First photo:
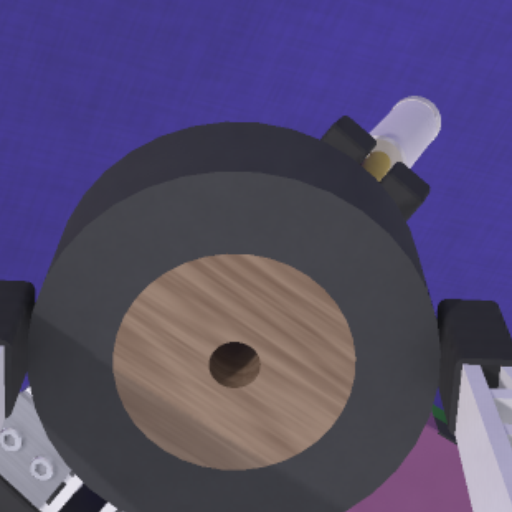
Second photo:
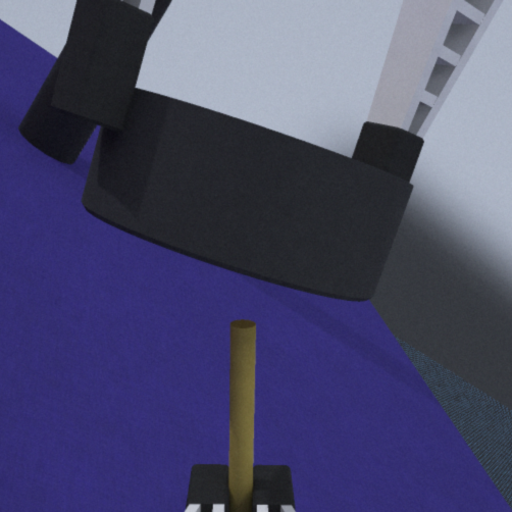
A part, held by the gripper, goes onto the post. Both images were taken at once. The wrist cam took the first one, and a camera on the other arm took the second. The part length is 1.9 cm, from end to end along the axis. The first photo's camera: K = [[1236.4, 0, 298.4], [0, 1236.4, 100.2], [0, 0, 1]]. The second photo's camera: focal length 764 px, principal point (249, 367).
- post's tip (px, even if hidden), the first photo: (290, 263)
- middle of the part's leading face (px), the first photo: (238, 294)
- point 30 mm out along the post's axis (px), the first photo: (216, 346)
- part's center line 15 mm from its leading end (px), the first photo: (235, 347)
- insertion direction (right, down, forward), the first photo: [0.30, -0.23, 0.93]
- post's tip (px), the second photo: (243, 323)
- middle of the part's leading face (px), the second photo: (228, 251)
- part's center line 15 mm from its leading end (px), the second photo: (256, 164)
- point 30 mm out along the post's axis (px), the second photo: (245, 151)
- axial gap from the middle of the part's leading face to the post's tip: 1.4 cm
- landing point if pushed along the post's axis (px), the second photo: (228, 327)
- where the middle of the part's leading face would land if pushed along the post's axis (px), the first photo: (269, 260)

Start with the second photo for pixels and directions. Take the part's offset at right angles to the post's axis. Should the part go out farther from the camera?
Yes

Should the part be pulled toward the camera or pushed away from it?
pushed

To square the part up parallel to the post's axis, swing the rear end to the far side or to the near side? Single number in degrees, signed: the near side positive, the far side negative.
9

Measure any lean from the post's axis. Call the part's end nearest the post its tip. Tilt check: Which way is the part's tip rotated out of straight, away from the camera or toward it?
The tip is rotated 9° toward the camera.

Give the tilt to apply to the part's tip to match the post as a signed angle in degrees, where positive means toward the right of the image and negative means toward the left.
+17°

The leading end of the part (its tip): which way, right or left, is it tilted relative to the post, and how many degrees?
Left, 17°
